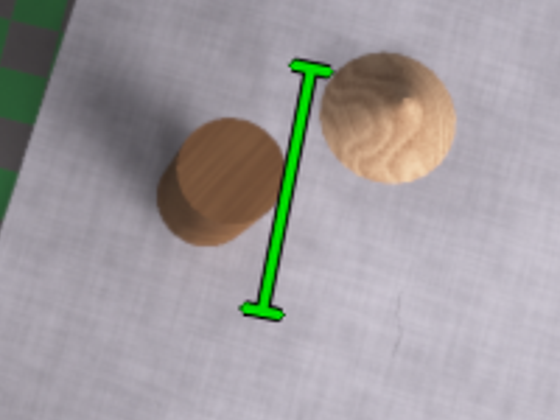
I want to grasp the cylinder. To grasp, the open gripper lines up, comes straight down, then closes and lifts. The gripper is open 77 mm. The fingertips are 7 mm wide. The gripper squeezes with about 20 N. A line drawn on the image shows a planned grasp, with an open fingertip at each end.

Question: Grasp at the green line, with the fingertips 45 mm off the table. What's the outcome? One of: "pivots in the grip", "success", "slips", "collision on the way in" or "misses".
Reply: misses
